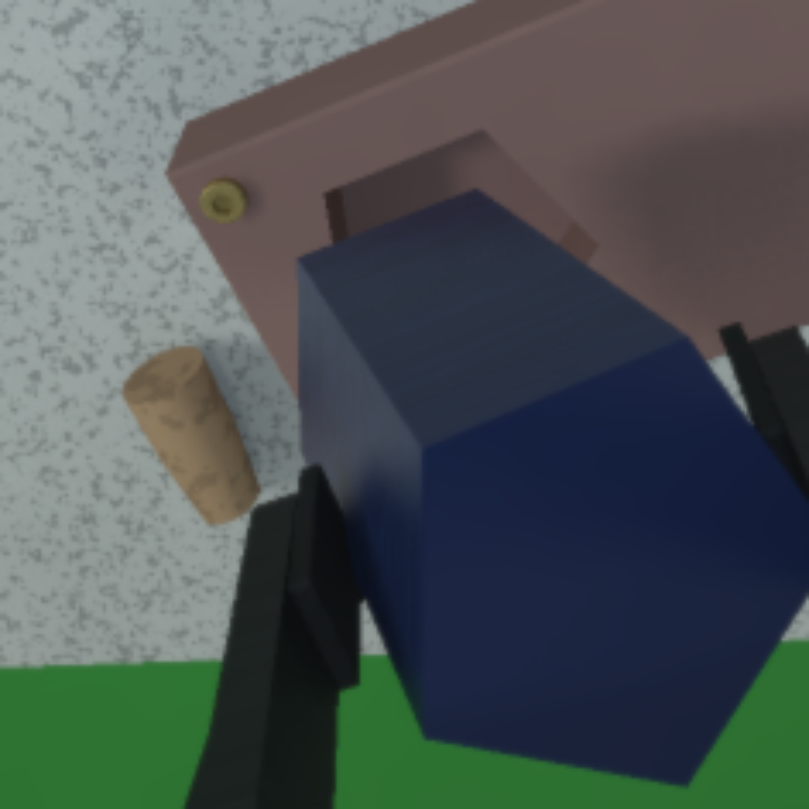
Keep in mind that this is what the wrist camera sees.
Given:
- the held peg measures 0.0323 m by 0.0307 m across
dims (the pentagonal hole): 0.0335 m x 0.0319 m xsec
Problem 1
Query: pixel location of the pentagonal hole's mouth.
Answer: (453, 258)
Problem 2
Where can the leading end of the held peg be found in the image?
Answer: (429, 344)
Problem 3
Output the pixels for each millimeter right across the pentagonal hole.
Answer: 8.3
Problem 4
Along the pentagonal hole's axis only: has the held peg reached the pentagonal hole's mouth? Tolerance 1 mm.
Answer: No
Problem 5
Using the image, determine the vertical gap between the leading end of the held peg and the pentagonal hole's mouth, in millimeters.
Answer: 25 mm
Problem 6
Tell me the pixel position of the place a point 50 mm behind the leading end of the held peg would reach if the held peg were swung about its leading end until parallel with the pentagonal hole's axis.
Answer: (406, 744)
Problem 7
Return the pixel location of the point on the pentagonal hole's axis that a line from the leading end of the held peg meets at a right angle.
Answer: (448, 381)
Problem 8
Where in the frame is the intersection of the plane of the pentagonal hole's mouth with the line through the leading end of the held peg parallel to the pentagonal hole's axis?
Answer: (435, 224)
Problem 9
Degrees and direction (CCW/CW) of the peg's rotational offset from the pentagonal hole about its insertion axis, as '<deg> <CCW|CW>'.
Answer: 8 CW
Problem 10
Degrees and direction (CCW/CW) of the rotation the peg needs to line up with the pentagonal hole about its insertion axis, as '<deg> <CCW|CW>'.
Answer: 8 CCW
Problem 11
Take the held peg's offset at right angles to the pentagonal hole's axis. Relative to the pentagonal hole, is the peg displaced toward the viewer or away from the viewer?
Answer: Toward the viewer
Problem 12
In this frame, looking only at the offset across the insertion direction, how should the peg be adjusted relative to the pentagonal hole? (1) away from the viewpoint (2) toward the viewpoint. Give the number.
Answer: 1
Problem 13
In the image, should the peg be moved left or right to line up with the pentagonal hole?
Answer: Right
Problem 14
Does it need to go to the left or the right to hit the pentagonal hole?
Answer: right
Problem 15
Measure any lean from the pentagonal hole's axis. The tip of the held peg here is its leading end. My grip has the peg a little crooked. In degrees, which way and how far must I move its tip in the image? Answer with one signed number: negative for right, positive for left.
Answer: -15°
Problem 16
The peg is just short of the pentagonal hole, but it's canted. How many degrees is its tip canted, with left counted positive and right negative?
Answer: +15°
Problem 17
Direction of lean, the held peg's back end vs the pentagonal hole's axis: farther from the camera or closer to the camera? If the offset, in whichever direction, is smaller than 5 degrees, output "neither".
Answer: Closer
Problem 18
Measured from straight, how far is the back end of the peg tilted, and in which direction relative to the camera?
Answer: 18°, toward the camera
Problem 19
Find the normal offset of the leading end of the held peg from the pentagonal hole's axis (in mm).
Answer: 5 mm
